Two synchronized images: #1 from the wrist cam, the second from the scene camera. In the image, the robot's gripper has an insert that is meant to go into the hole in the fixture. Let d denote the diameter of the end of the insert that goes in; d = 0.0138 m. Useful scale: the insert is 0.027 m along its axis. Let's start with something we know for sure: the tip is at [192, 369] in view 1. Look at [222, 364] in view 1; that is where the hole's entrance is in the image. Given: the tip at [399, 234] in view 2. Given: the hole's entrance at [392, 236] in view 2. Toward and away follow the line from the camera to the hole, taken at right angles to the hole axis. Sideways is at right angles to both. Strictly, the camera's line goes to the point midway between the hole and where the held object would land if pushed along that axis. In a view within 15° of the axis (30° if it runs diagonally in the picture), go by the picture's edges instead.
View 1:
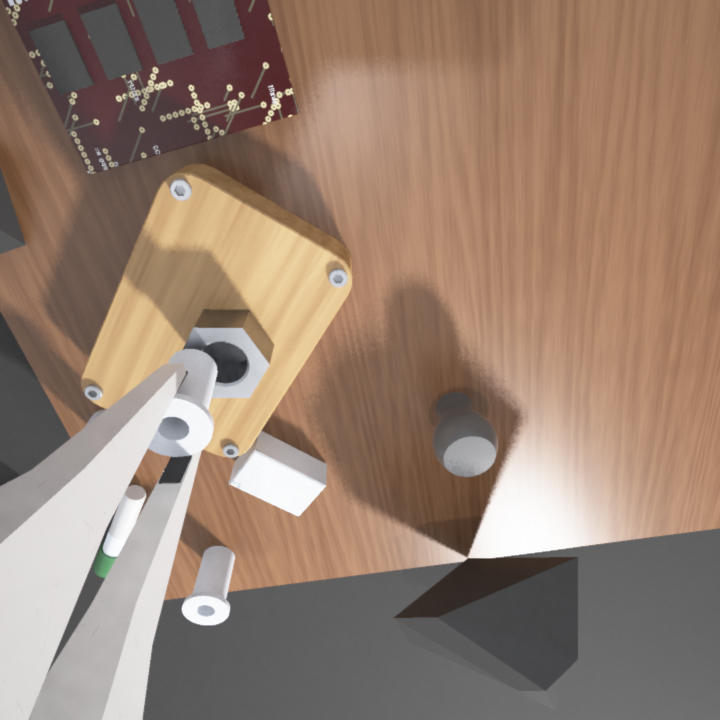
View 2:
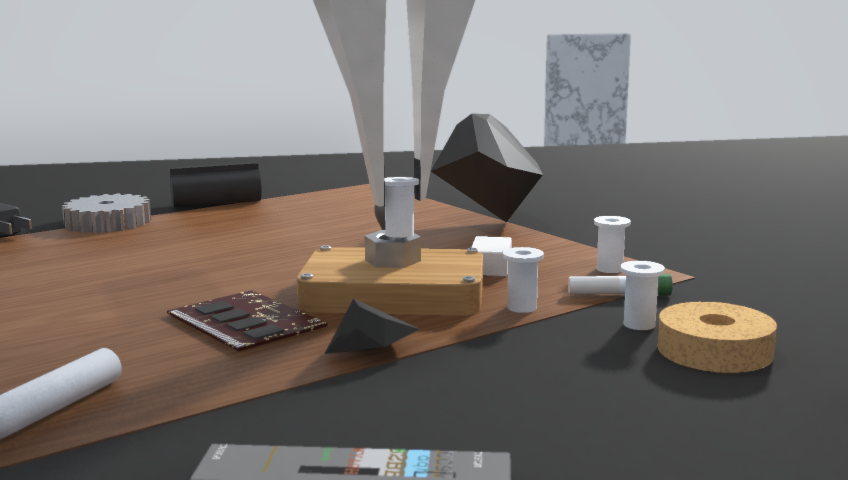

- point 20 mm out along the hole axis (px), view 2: [392, 196]
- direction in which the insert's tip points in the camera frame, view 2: [0.00, 0.98, 0.19]
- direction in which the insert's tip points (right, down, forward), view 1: [-0.09, -0.53, 0.84]
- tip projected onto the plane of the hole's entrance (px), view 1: [194, 364]
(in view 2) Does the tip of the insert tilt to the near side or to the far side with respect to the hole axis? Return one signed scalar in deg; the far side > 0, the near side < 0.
-4
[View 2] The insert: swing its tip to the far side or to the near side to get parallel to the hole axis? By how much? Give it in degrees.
4° to the far side
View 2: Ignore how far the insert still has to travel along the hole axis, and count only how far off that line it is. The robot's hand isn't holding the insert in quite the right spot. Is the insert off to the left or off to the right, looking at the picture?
It's off to the right.
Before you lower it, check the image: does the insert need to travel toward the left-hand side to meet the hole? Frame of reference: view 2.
Yes
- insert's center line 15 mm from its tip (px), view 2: [399, 203]
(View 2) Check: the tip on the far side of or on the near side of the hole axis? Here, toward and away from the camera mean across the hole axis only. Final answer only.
near side
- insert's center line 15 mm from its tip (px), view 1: [182, 400]
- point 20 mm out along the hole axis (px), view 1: [207, 403]
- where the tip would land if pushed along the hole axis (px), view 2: [399, 239]
